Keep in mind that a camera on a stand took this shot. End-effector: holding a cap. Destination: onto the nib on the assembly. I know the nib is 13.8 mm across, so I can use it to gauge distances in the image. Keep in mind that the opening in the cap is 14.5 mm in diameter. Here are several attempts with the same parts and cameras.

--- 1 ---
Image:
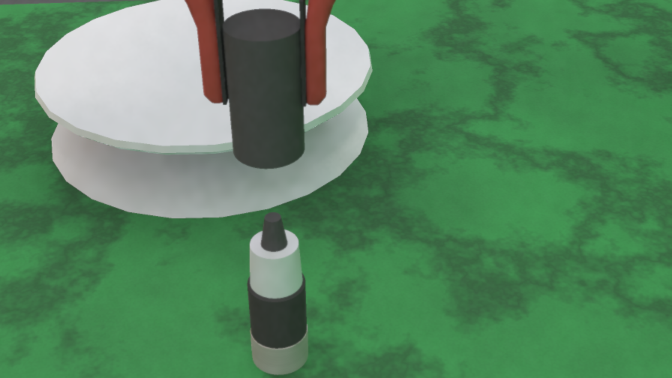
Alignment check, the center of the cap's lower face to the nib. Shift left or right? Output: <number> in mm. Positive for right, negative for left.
0.0
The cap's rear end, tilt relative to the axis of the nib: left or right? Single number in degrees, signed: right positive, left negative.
0
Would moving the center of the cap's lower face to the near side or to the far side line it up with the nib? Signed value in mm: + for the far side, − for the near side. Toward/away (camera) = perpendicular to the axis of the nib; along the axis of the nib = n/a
0.0
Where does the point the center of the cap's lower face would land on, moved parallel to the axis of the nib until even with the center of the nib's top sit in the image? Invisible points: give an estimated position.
(272, 217)

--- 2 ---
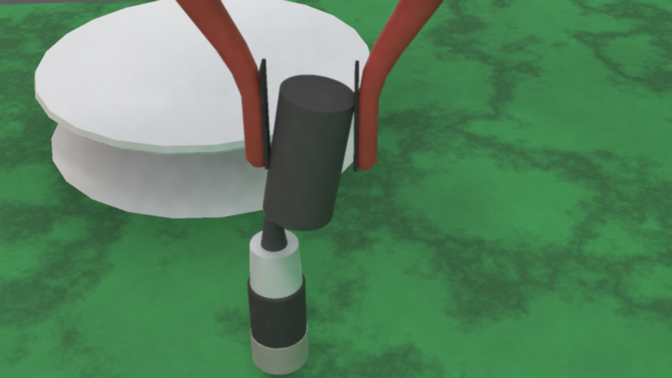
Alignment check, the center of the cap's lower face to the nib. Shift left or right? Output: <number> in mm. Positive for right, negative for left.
-6.1
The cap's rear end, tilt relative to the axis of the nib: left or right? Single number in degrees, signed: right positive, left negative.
10
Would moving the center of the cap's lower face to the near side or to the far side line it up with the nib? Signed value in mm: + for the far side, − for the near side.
7.0
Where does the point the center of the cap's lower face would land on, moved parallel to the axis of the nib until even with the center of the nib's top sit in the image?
(298, 233)

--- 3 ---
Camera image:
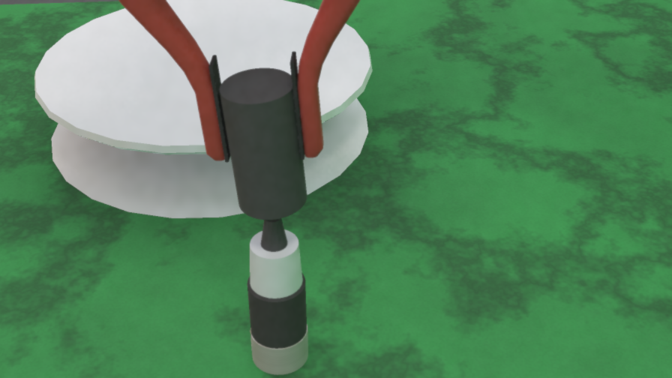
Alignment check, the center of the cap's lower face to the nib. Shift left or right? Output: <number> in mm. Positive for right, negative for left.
-0.3
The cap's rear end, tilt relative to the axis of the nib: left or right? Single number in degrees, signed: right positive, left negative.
-4
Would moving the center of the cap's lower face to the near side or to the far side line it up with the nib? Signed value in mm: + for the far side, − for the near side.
0.0
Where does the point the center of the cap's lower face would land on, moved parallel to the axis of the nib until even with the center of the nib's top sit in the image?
(273, 217)

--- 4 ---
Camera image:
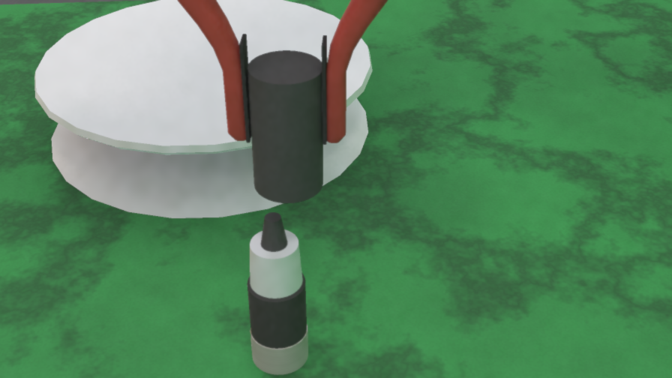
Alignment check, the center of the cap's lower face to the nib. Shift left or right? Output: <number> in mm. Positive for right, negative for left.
-4.3
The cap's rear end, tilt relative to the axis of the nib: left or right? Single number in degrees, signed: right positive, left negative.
1
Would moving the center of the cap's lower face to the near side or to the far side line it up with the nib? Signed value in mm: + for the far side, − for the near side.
-1.5
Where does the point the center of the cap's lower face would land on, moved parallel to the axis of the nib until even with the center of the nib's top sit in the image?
(289, 212)

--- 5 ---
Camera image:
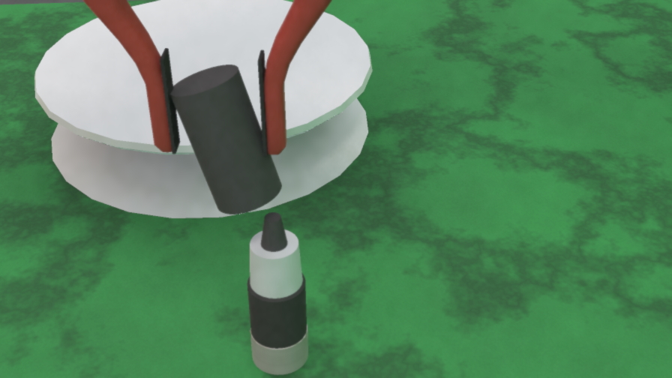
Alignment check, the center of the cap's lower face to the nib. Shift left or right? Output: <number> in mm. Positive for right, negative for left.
5.3
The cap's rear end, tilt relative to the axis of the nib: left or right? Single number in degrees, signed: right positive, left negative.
-16
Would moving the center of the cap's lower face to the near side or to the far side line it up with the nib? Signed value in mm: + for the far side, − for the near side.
-2.6
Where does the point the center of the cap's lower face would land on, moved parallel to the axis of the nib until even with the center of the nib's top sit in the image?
(251, 212)

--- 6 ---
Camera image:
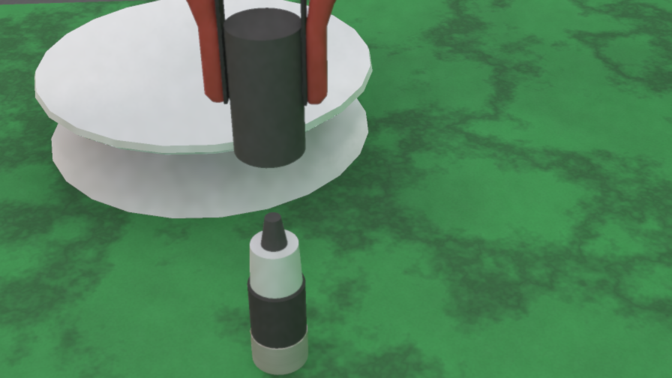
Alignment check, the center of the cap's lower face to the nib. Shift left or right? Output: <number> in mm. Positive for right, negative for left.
-0.2
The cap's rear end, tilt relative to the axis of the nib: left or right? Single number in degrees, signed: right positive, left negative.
0
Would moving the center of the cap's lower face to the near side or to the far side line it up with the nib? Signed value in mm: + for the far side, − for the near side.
0.1
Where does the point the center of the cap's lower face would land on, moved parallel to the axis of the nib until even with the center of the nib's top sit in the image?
(273, 217)

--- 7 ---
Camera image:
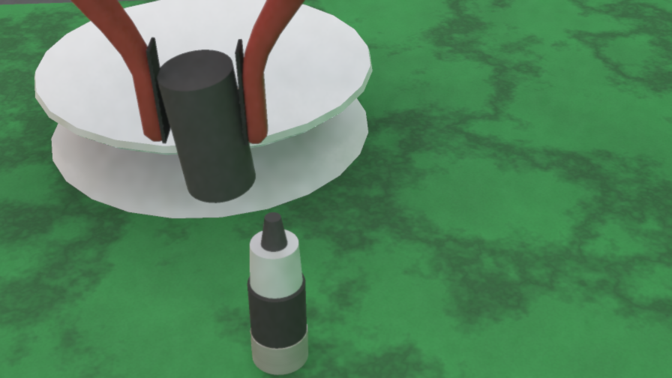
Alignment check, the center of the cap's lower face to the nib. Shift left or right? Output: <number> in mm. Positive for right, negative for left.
11.8
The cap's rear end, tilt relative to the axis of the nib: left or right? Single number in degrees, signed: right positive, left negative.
-6
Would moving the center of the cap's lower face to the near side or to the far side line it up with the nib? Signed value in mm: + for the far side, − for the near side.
-2.7
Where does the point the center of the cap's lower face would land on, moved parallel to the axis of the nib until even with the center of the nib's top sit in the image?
(224, 214)
